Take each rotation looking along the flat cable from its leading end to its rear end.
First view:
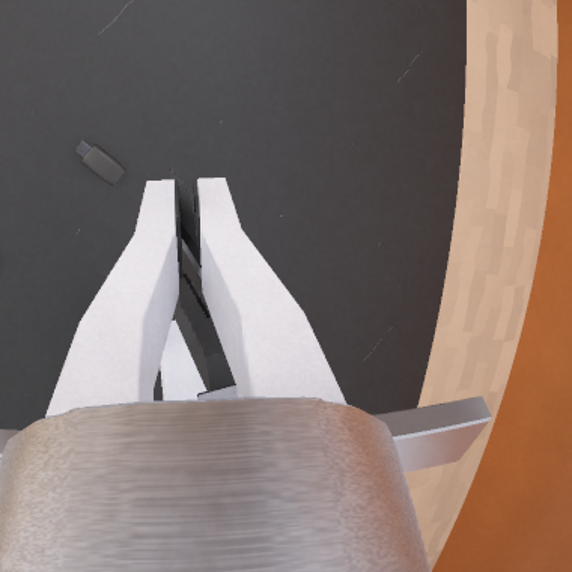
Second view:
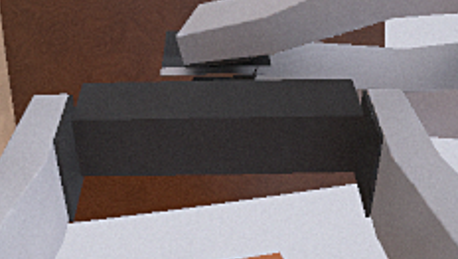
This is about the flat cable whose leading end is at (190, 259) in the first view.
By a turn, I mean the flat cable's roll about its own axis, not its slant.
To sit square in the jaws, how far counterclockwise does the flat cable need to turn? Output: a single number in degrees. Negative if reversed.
13.2
